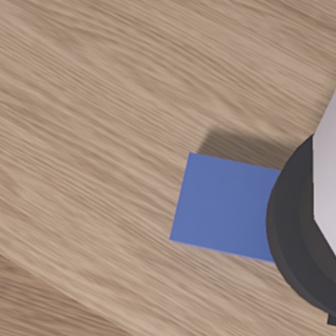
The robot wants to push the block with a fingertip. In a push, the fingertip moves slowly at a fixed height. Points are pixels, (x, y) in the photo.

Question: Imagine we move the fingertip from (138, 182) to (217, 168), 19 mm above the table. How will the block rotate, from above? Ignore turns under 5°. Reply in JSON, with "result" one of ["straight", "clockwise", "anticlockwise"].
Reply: {"result": "clockwise"}
